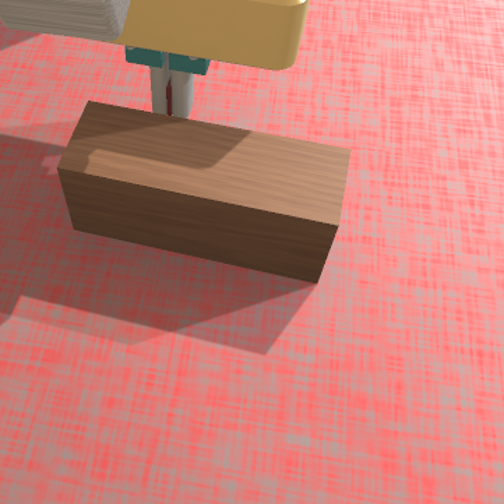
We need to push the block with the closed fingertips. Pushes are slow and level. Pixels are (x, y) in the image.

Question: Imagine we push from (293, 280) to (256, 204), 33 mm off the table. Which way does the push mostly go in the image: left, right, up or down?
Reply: up

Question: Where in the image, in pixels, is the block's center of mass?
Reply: (202, 192)

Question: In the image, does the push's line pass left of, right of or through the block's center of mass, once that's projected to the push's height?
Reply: Right of it

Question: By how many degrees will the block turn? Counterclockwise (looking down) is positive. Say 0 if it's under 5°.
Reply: 21
